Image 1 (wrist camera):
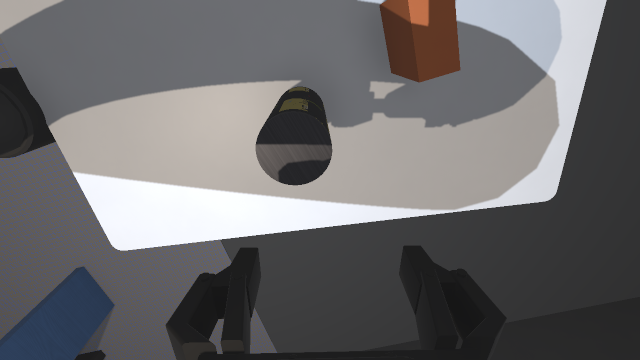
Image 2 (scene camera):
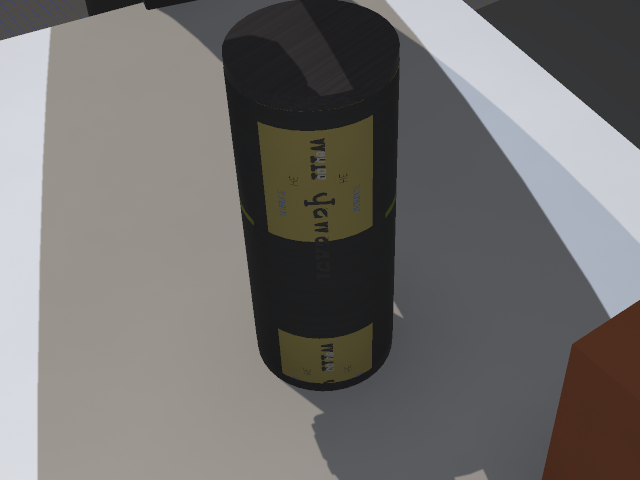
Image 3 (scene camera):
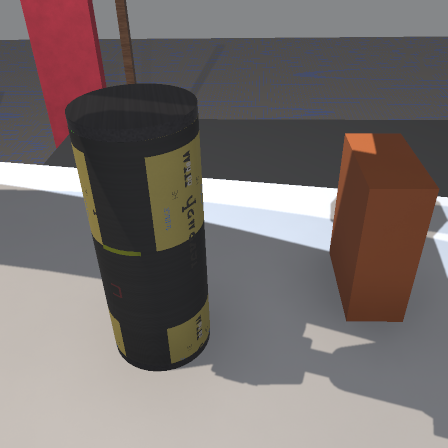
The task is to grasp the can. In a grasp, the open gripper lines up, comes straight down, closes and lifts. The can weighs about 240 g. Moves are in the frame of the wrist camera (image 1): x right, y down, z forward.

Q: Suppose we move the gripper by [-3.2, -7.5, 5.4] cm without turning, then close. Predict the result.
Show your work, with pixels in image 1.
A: Open fingertips: [231, 141] and [337, 140]
Their height above the table: 11.5 cm
Way in: clear.
The fingers overlap it by 1.9 cm from their tips.
Width at the pads: 5.3 cm
Once gripped, the pads press on it head-on.
Weight: about 240 g
Center of mass: [298, 126], 0.2 cm horizontally from the middle of where it's gripped
The pads can hold that.
Answer: It's held firmly, and lifts cleanly.

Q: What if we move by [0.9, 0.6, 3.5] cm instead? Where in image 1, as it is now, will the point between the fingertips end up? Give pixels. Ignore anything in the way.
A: [341, 256]

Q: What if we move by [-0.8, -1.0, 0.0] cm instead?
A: [316, 244]

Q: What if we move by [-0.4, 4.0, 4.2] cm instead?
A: [322, 300]

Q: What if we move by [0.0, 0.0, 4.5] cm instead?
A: [328, 243]

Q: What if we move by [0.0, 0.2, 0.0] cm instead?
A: [330, 265]

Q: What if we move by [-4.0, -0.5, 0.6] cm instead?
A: [260, 250]

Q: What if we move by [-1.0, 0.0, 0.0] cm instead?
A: [313, 261]

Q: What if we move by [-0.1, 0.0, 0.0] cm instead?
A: [329, 261]
